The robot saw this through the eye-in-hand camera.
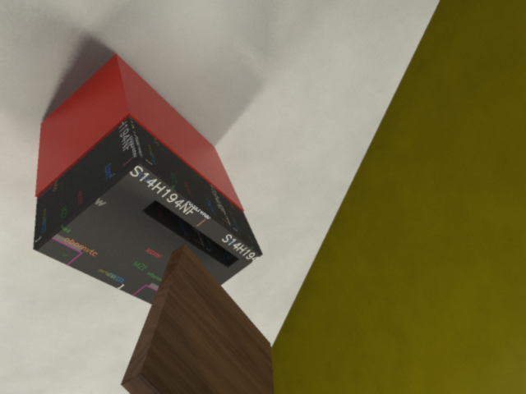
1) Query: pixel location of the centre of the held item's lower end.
(223,299)
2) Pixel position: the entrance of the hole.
(195,237)
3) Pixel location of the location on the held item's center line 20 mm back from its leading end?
(220,333)
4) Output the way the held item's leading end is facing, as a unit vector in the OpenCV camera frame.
[-0.01, -0.33, 0.94]
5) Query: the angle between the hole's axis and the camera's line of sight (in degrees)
46
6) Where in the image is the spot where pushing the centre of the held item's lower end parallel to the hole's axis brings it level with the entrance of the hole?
(205,244)
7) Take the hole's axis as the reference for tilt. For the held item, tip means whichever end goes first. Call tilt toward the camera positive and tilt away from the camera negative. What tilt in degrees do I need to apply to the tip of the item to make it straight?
+25°
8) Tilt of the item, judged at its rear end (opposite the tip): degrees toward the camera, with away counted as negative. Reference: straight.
25°
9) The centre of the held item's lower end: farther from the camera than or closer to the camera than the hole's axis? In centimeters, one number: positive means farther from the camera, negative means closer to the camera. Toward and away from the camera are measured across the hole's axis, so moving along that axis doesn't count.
0.60
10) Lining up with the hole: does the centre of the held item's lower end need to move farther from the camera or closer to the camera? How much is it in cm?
0.60 cm closer
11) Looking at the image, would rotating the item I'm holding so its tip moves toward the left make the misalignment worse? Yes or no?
No
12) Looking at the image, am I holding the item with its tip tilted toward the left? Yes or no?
No
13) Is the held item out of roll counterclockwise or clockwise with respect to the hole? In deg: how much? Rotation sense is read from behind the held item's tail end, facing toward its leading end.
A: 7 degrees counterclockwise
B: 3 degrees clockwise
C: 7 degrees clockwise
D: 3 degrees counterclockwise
B
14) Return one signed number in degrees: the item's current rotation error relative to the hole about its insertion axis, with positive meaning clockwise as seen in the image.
3
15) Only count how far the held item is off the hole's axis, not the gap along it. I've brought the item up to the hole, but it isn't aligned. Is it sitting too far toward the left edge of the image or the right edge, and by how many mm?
The right edge, 2.8 mm
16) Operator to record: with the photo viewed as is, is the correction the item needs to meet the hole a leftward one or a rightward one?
Leftward
